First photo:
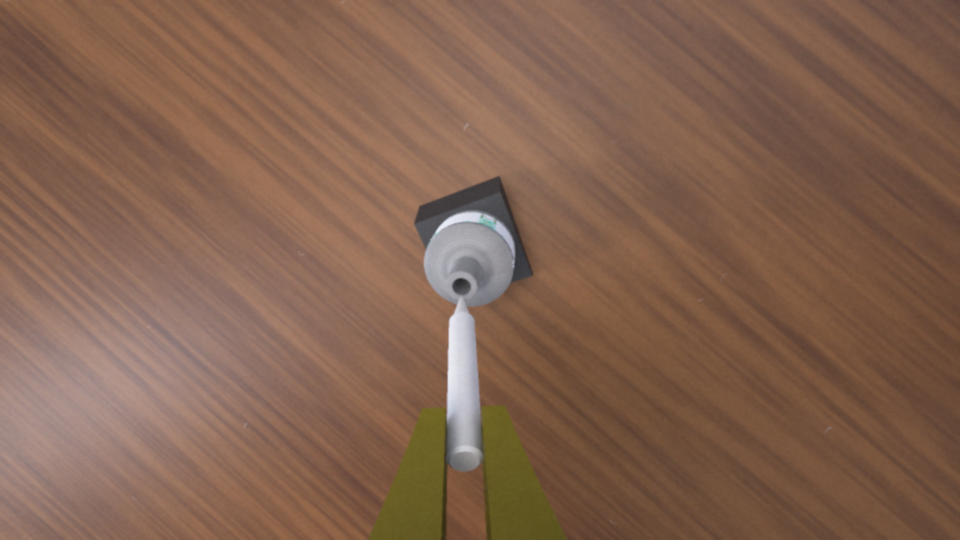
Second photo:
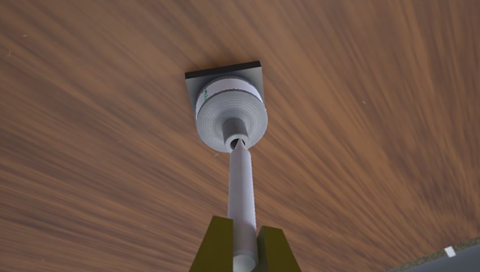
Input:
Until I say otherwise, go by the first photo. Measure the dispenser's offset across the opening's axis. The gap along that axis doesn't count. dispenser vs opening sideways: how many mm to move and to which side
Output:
1.5 mm, left

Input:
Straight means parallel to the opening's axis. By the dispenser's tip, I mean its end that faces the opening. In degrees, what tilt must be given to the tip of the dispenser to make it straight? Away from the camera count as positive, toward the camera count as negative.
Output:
+2°

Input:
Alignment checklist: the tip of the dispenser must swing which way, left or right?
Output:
right

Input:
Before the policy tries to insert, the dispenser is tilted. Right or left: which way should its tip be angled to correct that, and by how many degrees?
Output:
Right, 10 degrees

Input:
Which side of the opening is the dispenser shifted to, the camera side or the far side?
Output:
The far side, 4.4 mm.
